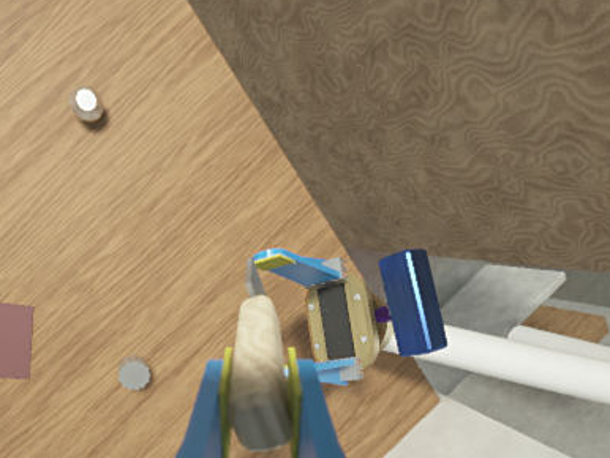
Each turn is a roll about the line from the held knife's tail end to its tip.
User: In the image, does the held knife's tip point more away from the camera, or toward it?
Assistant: Away
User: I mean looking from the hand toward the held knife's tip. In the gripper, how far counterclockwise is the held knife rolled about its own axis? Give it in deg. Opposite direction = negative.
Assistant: 19
